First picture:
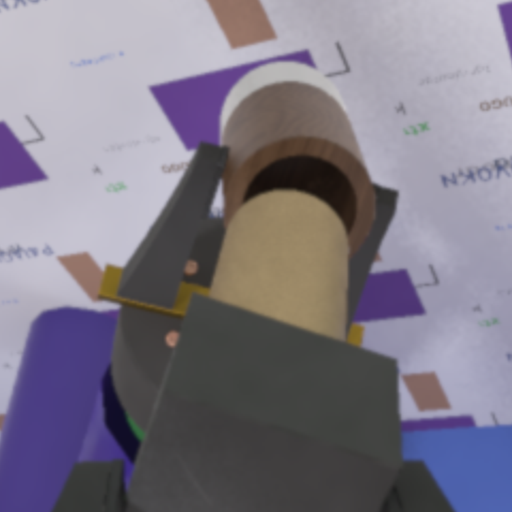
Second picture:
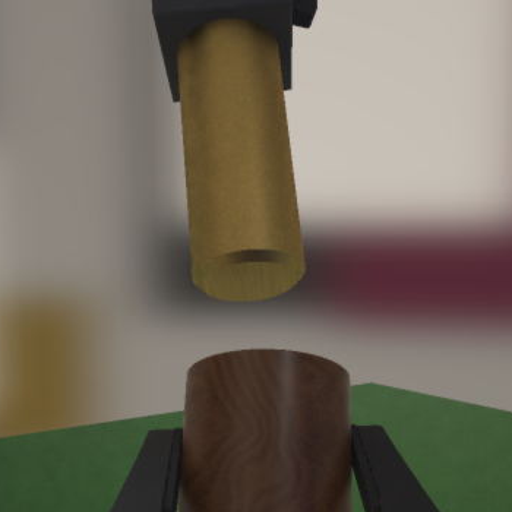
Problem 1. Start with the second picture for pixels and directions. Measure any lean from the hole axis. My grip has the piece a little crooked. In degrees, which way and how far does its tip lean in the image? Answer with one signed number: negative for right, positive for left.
-7°
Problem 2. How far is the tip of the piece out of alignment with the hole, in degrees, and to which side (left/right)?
7 degrees, right
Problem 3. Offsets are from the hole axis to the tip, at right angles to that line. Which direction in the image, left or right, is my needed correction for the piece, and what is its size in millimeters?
Right, 4.8 mm
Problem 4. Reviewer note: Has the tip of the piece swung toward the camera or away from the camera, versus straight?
The tip has swung 2° away from the camera.
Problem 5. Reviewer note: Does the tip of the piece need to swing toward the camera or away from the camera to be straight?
The tip needs to swing 2° toward the camera.
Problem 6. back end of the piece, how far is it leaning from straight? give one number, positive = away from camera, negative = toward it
-2°
